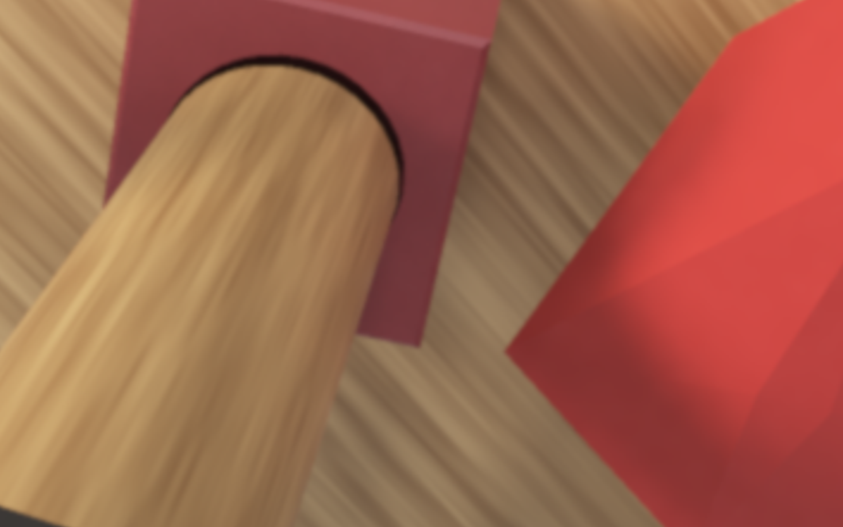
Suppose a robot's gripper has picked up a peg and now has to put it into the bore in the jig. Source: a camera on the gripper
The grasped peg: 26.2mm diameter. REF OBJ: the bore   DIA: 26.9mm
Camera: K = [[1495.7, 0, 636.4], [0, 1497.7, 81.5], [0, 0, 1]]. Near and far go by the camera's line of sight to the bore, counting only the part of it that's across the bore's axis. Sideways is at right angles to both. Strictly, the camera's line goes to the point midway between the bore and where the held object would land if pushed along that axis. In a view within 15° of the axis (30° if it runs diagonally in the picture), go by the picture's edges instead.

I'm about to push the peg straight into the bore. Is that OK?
Yes. It's lined up and straight, so push it straight in.
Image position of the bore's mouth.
(283, 168)
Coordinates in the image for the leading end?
(282, 170)
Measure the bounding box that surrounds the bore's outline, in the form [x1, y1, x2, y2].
[160, 55, 404, 275]
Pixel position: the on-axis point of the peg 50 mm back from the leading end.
(150, 431)
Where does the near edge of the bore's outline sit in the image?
(333, 68)
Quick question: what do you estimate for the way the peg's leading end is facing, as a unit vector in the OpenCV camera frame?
[-0.01, -0.36, 0.93]
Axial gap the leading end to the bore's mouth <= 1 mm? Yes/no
yes
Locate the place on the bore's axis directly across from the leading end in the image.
(282, 169)
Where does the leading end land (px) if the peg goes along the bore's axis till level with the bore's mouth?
(282, 170)
